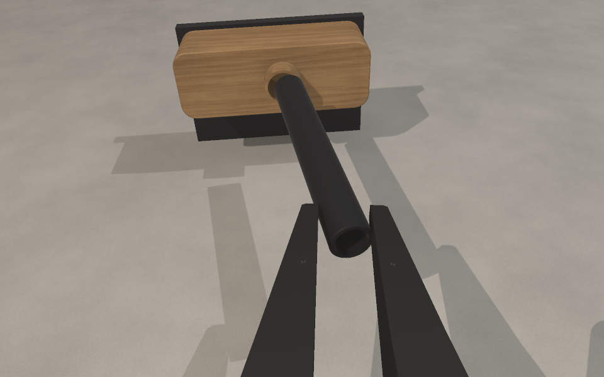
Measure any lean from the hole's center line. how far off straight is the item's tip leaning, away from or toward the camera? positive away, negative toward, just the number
-3°
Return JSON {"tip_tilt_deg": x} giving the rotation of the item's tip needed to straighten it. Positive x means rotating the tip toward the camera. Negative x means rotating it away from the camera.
{"tip_tilt_deg": -3}
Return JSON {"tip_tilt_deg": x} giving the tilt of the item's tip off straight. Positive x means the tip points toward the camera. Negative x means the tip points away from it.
{"tip_tilt_deg": 3}
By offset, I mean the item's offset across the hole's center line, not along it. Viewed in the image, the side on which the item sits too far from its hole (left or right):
Right
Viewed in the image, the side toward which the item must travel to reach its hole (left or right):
Left
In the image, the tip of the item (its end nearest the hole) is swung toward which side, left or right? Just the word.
left
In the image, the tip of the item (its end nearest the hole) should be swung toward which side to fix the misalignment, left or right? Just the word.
right
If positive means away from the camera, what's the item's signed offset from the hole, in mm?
-2.7 mm
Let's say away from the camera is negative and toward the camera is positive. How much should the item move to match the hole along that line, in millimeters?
-2.7 mm
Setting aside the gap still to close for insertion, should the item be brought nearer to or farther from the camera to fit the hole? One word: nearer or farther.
farther
